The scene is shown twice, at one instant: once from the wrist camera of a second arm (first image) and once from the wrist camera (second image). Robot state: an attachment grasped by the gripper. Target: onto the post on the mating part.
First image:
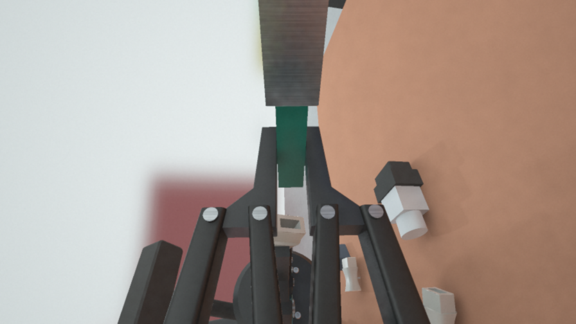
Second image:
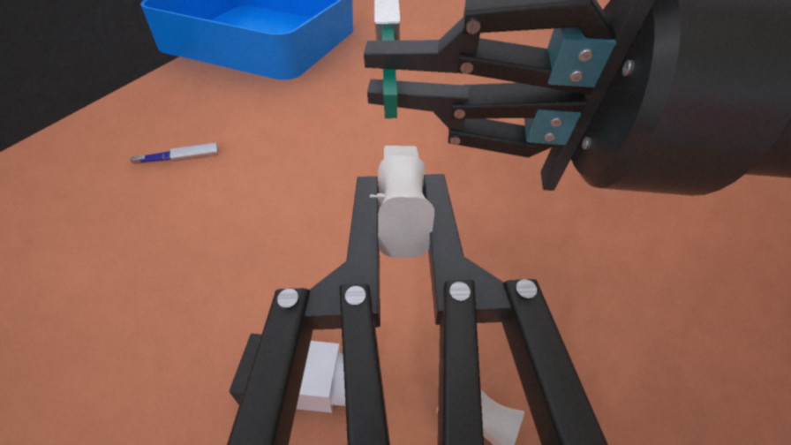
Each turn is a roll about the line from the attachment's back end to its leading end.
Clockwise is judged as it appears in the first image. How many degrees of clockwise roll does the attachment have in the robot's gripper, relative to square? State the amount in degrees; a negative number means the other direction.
-4
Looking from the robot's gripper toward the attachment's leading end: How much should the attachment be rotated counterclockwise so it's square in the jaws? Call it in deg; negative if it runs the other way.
4
